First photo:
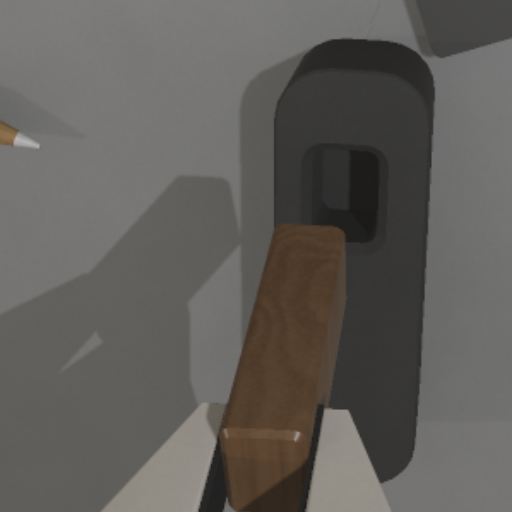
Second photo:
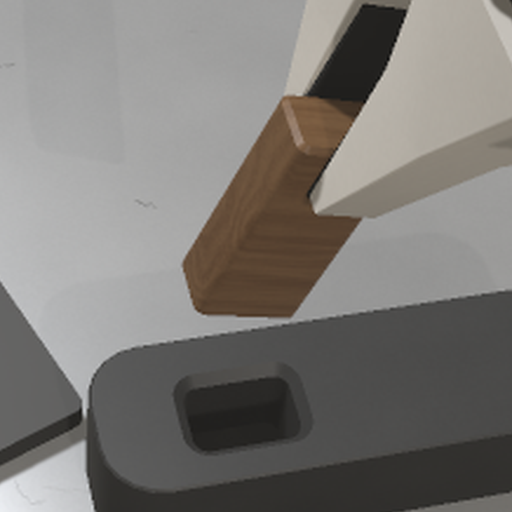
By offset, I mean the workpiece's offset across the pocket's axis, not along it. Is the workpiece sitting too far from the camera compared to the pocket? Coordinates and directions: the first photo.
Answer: No
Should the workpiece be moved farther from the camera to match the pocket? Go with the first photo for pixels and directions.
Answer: Yes
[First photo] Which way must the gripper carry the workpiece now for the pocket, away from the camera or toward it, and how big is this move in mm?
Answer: Away from the camera, 5 mm.
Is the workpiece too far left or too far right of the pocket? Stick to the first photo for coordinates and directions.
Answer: left
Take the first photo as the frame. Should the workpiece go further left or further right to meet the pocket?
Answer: right
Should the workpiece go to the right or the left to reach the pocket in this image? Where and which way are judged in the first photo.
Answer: The right
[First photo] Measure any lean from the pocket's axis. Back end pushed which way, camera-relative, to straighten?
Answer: Toward the camera.
